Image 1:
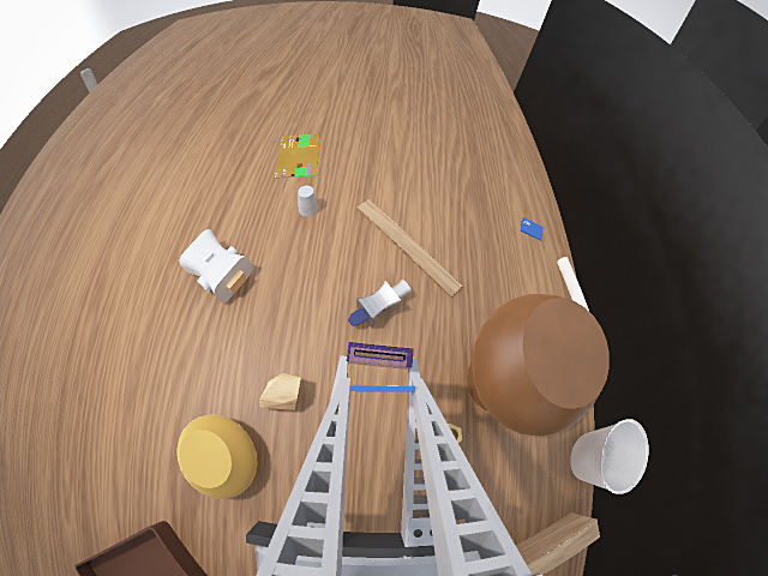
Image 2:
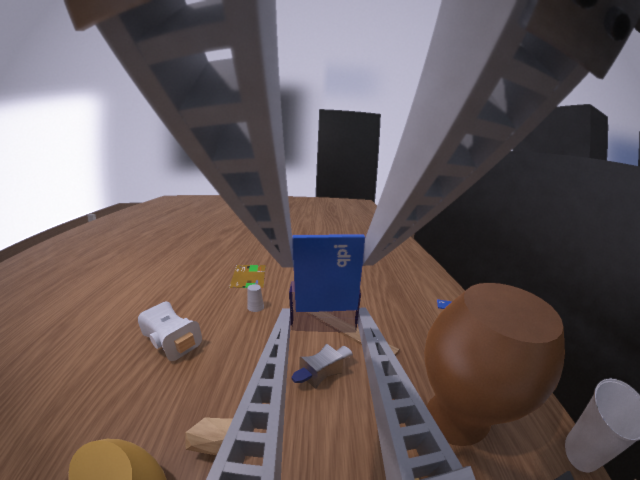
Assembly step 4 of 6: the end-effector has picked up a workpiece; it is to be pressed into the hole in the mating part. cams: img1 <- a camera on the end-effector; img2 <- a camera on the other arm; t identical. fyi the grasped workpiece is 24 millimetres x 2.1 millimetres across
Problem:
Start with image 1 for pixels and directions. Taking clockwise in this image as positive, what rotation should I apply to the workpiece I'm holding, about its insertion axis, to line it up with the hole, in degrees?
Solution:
+5°
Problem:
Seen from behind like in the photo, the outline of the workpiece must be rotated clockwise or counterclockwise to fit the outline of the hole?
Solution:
clockwise
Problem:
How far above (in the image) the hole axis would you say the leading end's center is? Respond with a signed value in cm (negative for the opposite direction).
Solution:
-1.53
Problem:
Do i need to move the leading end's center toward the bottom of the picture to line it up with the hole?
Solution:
no
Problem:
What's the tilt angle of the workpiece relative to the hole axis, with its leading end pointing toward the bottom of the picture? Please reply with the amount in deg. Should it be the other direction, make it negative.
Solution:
0
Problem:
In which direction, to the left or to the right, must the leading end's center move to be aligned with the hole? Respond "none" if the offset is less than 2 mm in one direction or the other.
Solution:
none
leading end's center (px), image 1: (378, 387)
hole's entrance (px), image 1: (380, 354)
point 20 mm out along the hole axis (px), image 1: (382, 351)
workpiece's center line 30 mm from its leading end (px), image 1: (382, 388)
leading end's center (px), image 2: (326, 310)
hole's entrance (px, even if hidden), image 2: (325, 287)
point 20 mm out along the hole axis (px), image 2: (326, 247)
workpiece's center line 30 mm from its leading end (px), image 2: (328, 241)
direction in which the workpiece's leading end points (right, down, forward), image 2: [-0.01, 0.90, 0.44]
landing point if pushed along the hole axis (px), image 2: (326, 310)
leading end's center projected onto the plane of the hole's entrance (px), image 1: (378, 387)
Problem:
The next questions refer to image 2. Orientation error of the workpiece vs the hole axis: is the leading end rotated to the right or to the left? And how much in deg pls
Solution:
0 degrees
